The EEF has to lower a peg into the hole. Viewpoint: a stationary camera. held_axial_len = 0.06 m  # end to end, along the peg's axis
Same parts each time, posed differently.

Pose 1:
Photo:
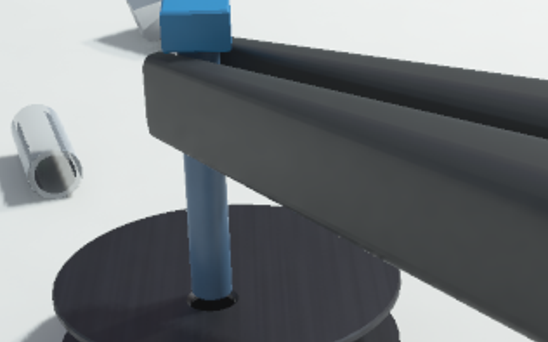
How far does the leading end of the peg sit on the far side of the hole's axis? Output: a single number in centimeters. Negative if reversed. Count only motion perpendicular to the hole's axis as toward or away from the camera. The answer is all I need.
0.00

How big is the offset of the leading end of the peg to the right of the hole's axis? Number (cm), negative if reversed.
0.00

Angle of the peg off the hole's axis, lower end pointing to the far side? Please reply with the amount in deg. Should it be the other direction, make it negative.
0
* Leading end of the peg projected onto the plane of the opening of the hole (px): (212, 298)
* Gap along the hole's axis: 0.15 cm

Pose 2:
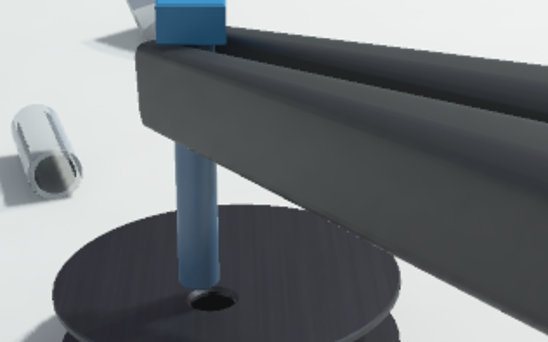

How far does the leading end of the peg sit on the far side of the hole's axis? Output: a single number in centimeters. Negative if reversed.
0.06

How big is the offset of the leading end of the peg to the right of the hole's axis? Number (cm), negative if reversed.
-0.25

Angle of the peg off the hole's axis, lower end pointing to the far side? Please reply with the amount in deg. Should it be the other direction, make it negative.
3
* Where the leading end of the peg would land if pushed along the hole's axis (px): (200, 298)
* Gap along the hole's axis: 0.38 cm
